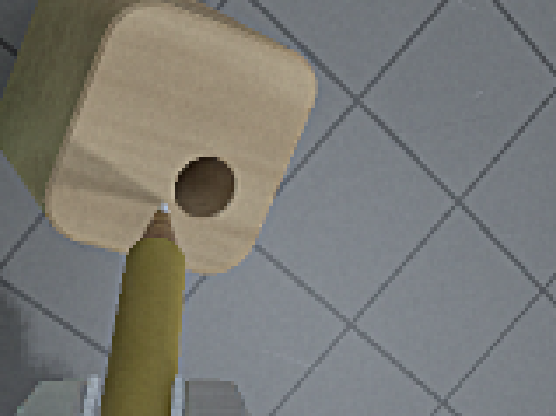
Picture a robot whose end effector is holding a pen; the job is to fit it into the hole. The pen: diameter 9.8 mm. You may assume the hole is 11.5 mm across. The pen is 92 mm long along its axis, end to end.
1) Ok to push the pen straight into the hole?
Not yet. Tilt the pen's rear end 21° to the right and 4° toward the top of the picture, pivoting on its leading end. Move the pen 8.0 mm to the right and 1.9 mm toward the top of the picture. Then push it straight in.
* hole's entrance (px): (205, 188)
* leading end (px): (163, 204)
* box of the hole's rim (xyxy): [174, 157, 235, 218]
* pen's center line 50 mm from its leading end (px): (144, 351)
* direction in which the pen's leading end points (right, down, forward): [0.00, -0.59, 0.81]
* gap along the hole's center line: 0.3 mm
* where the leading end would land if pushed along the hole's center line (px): (163, 203)
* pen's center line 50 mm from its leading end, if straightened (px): (272, 318)
